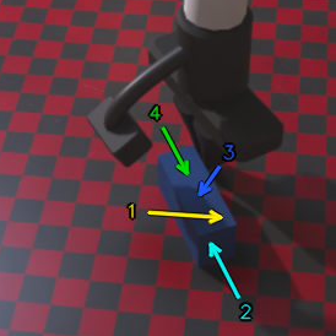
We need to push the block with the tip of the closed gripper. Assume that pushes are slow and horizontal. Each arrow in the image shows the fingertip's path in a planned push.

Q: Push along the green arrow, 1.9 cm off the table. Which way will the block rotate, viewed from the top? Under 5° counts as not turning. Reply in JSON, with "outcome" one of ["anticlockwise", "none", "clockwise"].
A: {"outcome": "none"}
